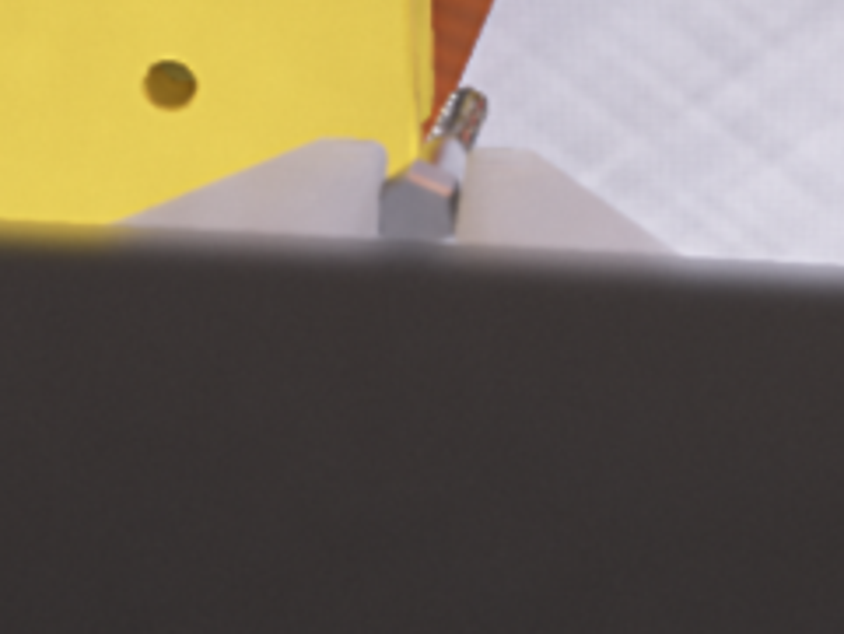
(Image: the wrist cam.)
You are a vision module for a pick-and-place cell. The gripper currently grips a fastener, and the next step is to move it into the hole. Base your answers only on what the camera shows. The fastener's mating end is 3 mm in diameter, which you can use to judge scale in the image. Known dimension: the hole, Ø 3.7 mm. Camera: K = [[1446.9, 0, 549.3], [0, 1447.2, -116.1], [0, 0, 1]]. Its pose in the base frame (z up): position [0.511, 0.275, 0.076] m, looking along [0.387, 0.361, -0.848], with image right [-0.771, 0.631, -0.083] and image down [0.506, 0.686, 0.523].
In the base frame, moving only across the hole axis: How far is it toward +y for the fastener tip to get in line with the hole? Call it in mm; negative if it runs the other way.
-14.1
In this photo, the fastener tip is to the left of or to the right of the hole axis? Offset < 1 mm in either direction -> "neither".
right
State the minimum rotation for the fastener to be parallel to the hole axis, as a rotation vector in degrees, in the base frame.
[-10, 0, -2]
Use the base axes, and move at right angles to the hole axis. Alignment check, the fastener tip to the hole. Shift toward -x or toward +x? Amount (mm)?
+x, 15.0 mm
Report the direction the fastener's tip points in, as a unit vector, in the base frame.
[0.20, 0.29, -0.94]
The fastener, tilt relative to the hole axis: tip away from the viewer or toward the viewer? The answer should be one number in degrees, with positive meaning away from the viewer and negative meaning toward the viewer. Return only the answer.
6
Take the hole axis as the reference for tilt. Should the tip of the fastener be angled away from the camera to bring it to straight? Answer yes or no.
no
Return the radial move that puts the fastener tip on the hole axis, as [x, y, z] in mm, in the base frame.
[15.0, -14.1, 1.4]
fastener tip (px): (468, 105)
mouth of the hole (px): (170, 84)
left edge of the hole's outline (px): (143, 77)
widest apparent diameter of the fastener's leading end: 43 px
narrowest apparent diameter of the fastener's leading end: 40 px
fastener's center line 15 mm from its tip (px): (427, 192)
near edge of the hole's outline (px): (176, 61)
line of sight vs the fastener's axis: 22°
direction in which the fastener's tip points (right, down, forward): [0.11, -0.19, 0.98]
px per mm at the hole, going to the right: 14.7
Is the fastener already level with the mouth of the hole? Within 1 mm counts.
yes
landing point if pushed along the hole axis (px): (468, 103)
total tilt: 10°
